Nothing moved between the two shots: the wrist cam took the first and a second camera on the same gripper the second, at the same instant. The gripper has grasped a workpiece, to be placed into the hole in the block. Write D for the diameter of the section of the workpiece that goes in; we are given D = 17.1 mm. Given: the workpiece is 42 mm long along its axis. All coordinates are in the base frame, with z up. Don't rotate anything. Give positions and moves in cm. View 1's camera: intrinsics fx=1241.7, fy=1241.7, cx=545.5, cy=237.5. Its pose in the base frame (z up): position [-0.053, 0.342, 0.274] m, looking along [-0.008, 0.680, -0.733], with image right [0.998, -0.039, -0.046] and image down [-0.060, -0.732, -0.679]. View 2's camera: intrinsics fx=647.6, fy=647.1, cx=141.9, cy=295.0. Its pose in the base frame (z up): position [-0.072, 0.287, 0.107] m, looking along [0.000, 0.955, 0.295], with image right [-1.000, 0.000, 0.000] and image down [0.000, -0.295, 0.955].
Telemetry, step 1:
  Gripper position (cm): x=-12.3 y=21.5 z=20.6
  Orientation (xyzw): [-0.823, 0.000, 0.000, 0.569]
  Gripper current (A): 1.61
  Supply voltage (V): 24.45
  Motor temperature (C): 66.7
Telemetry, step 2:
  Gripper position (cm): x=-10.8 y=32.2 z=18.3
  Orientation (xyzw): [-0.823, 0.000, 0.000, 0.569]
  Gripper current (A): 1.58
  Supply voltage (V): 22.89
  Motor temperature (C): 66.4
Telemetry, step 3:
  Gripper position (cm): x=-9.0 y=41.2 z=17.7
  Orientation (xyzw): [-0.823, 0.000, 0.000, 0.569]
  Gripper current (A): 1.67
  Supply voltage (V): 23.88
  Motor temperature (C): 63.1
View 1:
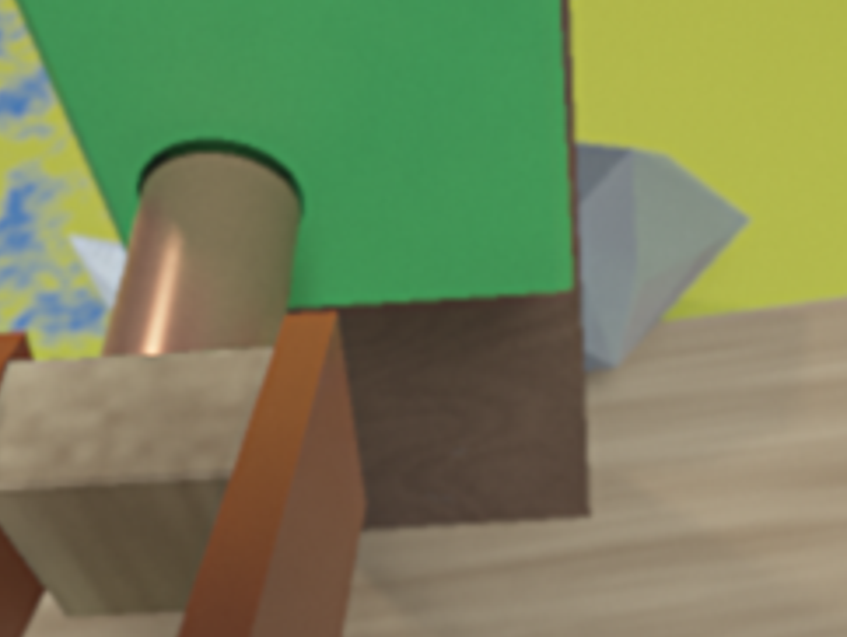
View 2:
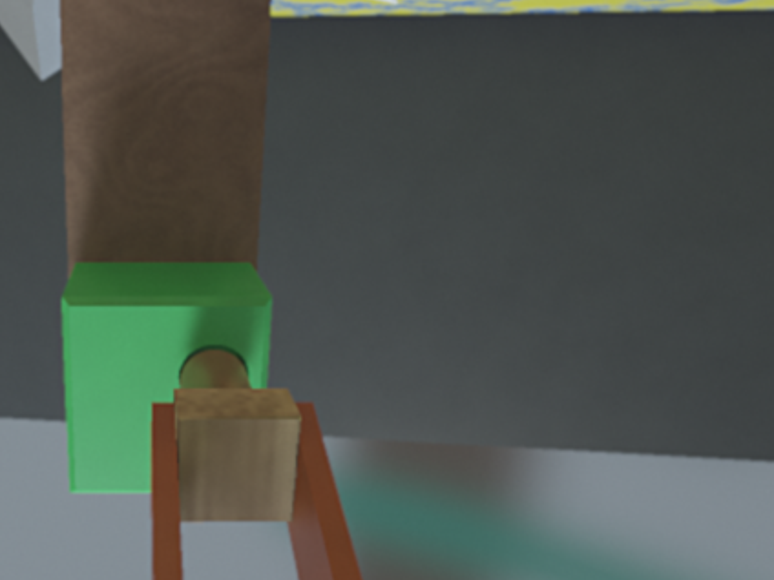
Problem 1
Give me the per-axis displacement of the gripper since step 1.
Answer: x=3.3 y=19.7 z=-2.9

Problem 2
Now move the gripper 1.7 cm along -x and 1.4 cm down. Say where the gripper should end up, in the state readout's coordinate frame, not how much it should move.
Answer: x=-10.7 y=41.2 z=16.3

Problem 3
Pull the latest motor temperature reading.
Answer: 63.1 C

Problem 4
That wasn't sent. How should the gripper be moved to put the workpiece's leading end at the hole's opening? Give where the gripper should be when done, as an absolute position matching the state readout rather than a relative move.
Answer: x=-9.0 y=41.4 z=17.7
